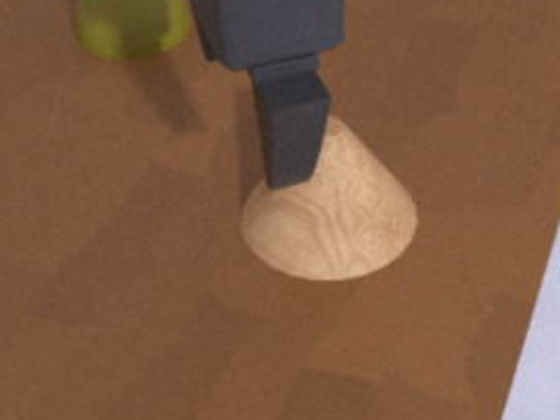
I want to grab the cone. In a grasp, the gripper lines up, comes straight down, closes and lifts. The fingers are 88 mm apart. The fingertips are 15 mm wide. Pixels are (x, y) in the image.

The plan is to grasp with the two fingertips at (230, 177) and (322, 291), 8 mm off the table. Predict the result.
It slips out as the fingers close.
